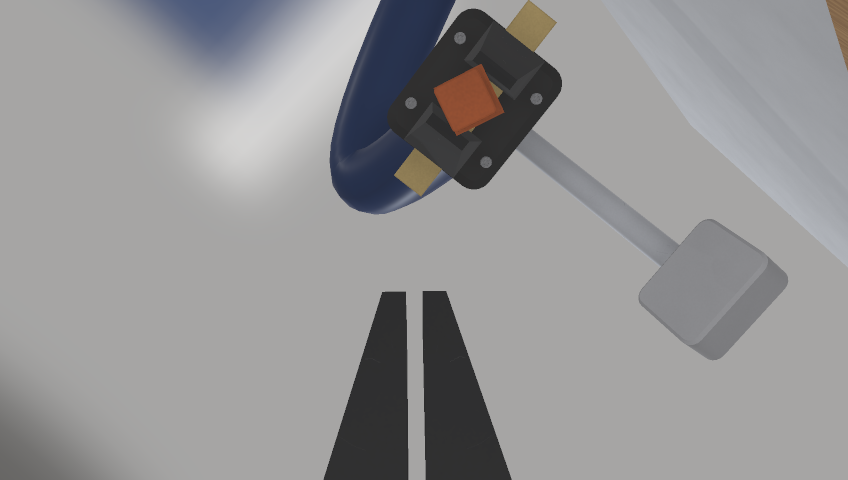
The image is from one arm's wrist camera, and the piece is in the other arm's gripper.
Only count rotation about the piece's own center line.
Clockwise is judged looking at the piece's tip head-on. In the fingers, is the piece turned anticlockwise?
no
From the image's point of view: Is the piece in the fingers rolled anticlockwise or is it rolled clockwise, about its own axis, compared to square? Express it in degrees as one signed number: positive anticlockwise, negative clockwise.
-26
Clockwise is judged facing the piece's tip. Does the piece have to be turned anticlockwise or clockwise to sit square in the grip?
anticlockwise
